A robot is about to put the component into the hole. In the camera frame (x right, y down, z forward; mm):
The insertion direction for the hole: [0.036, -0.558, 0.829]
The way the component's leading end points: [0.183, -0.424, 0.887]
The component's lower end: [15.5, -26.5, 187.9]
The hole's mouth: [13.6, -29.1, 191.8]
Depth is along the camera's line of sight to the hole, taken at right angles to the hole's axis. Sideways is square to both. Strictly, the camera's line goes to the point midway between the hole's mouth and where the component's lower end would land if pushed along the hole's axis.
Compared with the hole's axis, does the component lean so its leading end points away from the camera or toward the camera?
Away
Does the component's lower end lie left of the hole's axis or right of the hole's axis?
Right
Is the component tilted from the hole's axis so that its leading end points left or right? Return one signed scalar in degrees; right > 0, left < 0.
8
